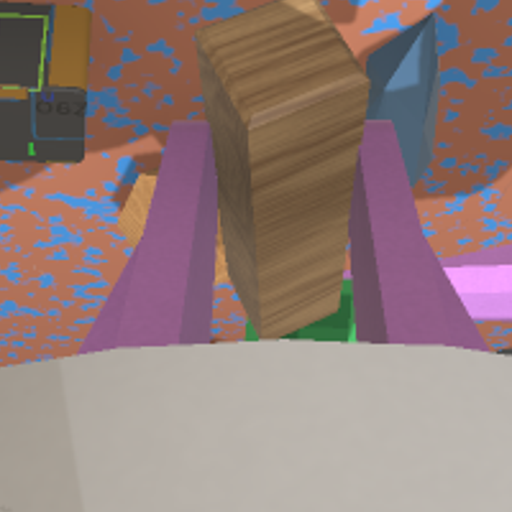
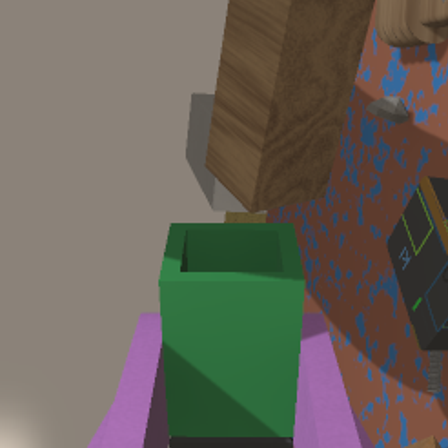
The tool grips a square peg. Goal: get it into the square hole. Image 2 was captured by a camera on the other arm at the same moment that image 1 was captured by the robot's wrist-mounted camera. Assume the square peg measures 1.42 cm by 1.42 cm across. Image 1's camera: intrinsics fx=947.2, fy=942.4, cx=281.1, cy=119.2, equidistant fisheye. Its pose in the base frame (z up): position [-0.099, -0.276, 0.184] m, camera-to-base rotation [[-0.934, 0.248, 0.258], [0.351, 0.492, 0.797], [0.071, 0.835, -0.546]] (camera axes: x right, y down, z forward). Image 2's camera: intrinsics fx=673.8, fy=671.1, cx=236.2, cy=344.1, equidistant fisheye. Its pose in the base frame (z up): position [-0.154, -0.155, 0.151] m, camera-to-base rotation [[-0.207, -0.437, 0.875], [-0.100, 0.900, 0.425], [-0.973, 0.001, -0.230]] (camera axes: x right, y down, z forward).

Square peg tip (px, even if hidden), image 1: (282, 295)
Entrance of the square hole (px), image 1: (304, 336)
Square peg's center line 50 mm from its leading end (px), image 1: (281, 152)
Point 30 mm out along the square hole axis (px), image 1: (265, 296)
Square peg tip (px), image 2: (263, 186)
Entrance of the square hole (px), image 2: (231, 249)
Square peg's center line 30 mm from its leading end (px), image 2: (298, 12)
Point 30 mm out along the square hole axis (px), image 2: (232, 70)
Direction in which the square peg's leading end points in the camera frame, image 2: [-0.14, 0.69, 0.71]
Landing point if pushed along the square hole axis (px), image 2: (261, 243)
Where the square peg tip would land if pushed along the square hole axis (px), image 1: (295, 309)
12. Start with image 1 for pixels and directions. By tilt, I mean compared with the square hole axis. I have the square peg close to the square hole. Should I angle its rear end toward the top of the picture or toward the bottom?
Bottom
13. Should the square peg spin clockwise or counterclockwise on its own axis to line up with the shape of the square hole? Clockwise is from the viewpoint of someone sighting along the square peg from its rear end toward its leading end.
Clockwise
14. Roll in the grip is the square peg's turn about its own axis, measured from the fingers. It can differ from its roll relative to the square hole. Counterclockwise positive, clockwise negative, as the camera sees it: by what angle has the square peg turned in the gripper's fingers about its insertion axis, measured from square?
25°
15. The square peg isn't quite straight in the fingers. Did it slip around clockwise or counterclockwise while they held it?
It slipped around counterclockwise, 25 degrees.
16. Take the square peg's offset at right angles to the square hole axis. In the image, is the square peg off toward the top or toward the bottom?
Top
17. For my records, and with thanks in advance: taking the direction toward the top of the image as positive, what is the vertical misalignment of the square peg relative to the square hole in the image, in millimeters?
+5.2 mm
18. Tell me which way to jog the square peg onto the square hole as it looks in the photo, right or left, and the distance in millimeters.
Right, 1.7 millimeters
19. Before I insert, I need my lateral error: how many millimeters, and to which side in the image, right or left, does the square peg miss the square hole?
1.7 mm, left
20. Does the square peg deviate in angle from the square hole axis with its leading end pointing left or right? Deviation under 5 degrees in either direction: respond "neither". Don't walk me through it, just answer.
Left
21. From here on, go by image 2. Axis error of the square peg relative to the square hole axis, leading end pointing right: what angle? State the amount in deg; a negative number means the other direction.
-8
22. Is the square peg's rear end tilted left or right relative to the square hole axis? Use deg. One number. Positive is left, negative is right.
-8
